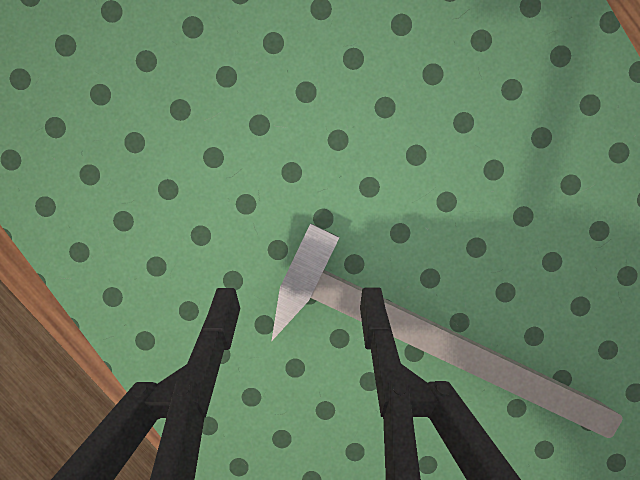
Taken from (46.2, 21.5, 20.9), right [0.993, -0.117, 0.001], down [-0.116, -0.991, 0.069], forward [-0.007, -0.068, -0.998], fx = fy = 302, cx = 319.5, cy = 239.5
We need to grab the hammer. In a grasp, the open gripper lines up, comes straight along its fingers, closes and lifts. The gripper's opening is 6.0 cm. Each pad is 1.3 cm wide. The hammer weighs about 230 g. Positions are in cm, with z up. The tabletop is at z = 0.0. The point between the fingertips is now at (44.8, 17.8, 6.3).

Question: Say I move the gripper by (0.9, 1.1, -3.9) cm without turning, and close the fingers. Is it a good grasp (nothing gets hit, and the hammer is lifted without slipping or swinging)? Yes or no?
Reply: No
